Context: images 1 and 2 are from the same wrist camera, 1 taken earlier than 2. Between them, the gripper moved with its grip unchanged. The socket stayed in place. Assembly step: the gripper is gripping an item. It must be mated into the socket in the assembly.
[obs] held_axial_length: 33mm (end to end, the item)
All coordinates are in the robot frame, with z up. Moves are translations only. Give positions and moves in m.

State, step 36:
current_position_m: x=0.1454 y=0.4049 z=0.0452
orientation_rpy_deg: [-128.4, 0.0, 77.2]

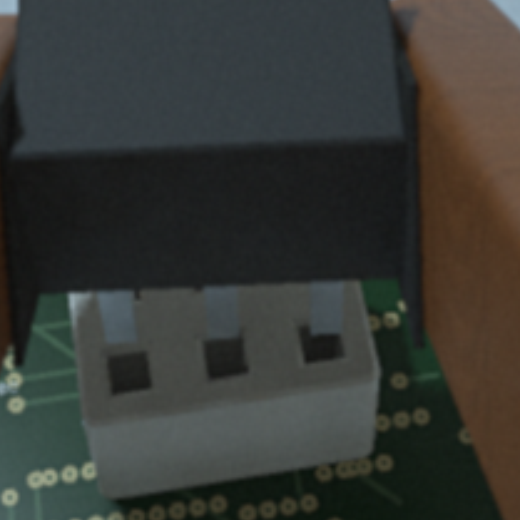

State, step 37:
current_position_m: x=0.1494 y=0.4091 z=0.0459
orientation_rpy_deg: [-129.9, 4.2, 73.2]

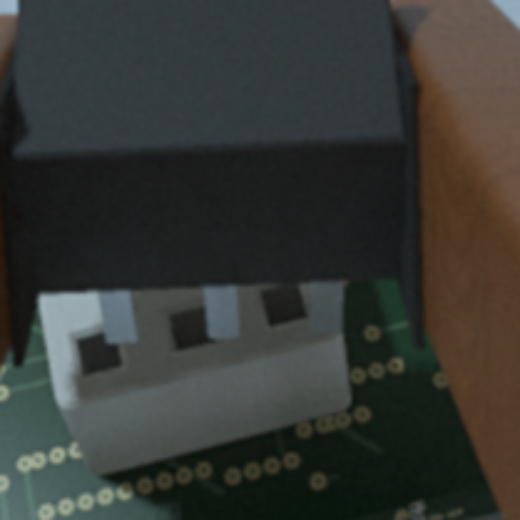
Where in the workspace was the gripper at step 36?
x=0.1454 y=0.4049 z=0.0452
